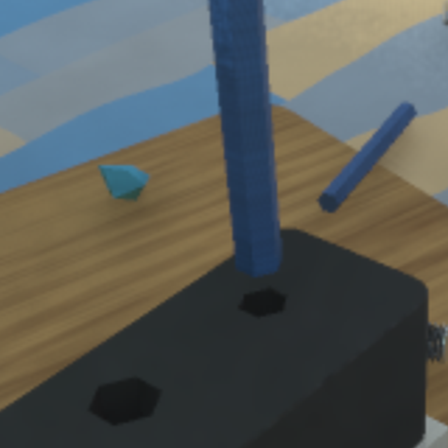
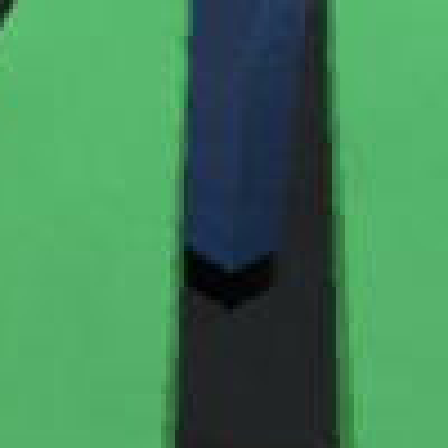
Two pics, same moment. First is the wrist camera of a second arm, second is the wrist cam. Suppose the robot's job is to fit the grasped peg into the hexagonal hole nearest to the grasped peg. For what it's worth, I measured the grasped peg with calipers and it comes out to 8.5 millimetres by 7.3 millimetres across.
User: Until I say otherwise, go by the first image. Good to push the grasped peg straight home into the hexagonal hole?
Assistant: Yes. It's lined up and straight, so slide it straight in.
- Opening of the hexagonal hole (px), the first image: (262, 301)
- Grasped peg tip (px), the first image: (259, 263)
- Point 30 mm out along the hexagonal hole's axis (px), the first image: (249, 150)
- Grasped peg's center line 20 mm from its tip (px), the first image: (250, 160)
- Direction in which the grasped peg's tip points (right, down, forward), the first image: [0.04, 0.74, 0.67]
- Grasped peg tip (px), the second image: (232, 218)
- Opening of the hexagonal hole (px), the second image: (229, 254)
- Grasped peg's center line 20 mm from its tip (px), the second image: (239, 116)
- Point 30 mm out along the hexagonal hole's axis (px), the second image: (240, 104)
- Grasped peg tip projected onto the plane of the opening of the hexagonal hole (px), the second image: (229, 255)
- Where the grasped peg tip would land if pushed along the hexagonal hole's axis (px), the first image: (262, 301)
